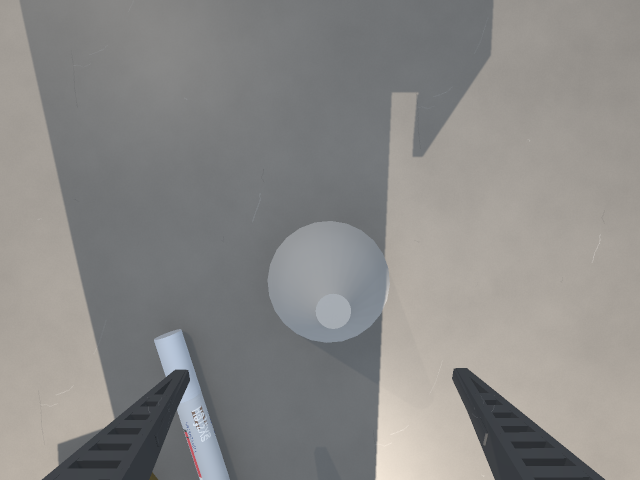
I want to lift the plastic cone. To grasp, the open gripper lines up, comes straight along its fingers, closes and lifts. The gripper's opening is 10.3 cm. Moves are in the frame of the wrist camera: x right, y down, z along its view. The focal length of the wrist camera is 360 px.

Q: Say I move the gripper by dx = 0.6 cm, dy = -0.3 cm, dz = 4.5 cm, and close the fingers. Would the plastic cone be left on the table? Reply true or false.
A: true

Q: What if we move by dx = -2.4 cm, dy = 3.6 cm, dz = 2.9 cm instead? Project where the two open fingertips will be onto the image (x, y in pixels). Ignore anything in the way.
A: [160, 429] and [379, 428]

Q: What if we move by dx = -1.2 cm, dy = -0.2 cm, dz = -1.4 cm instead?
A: [141, 383] and [432, 382]

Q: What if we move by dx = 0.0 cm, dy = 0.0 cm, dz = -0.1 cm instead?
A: [188, 375] and [453, 374]
